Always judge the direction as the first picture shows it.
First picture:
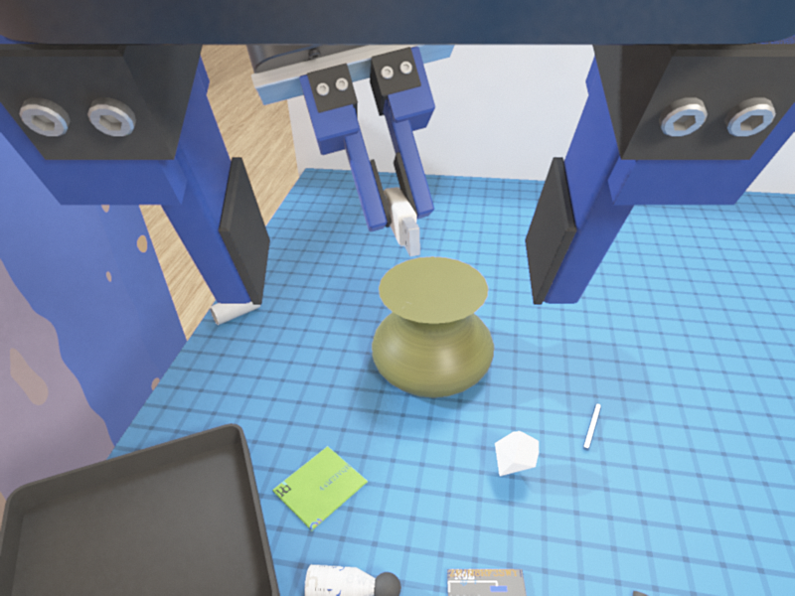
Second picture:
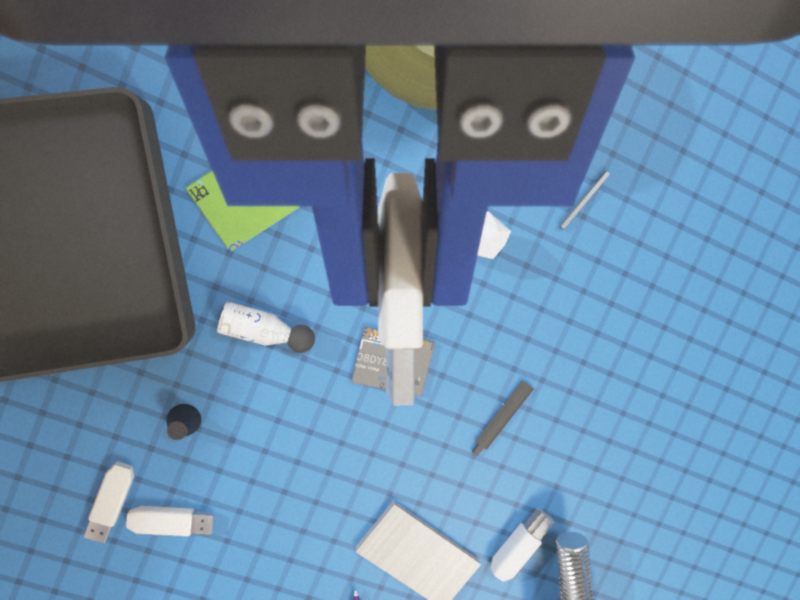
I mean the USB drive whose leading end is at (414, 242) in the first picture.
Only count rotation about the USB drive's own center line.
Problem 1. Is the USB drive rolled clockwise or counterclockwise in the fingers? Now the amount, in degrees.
Clockwise, 8.3 deg

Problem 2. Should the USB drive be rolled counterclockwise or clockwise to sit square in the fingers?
Counterclockwise
